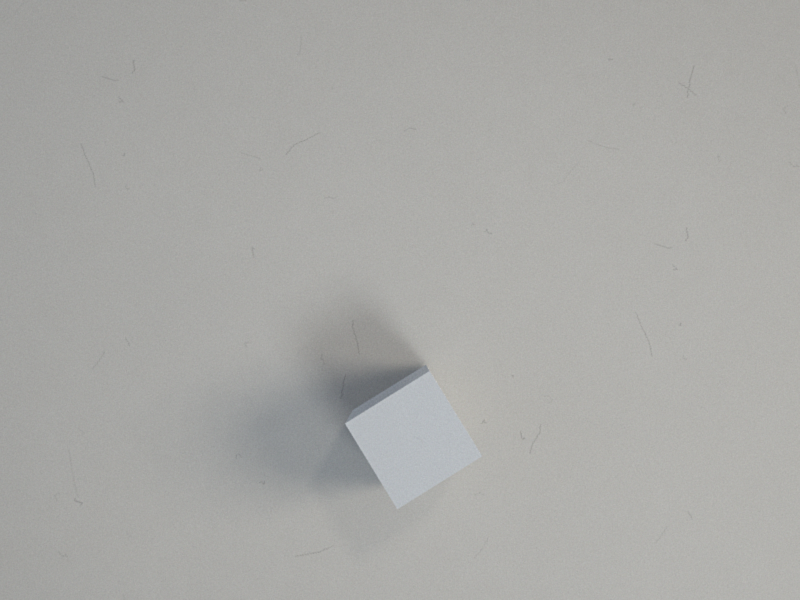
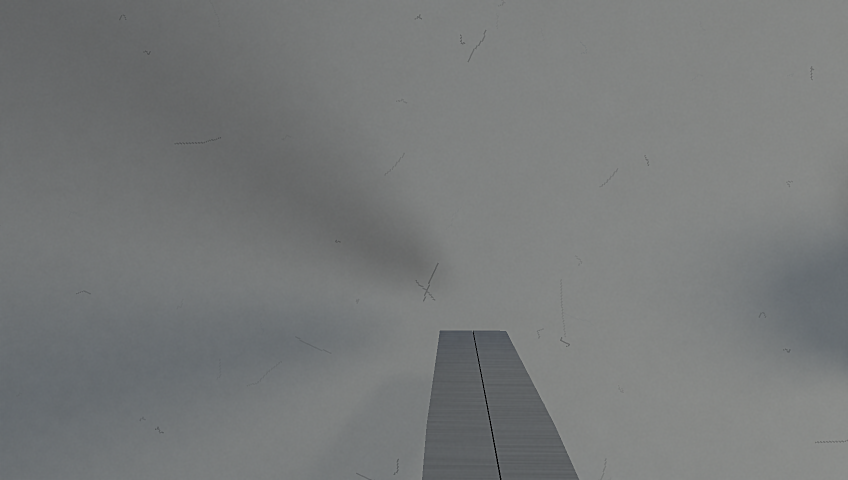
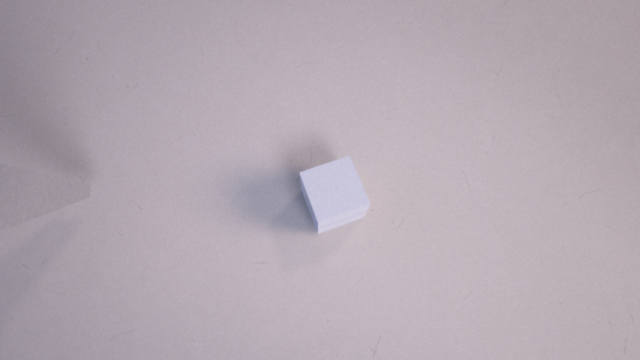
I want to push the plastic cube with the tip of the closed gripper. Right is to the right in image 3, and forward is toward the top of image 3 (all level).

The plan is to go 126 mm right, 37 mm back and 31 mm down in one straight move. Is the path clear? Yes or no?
No
